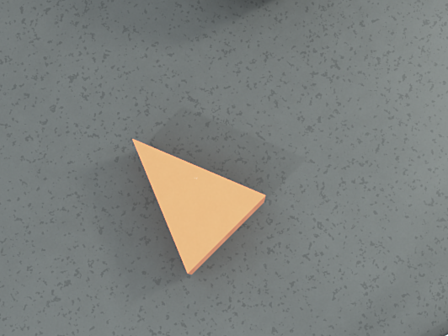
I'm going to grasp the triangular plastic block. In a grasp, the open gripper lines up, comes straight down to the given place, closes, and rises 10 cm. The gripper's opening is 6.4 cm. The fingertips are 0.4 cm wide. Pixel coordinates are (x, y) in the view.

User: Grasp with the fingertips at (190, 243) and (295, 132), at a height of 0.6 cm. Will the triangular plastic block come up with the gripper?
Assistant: No
